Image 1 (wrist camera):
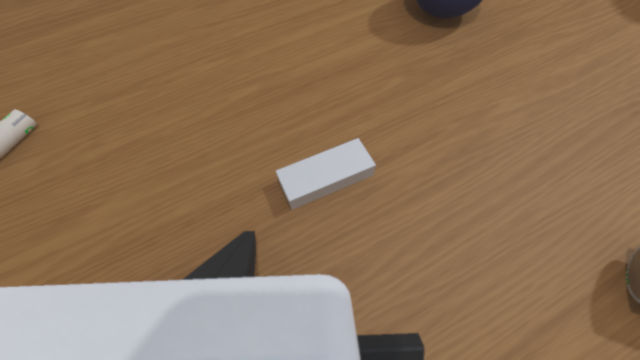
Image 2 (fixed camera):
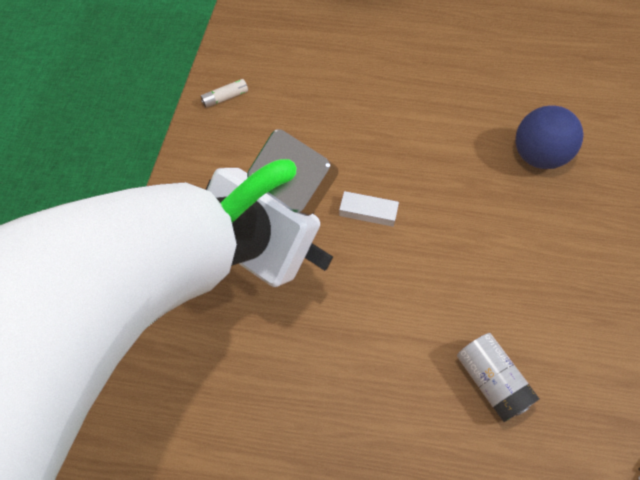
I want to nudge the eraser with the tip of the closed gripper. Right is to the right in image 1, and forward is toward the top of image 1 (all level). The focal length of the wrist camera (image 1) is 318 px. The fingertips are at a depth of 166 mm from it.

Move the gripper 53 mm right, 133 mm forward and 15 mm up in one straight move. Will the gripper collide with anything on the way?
Yes
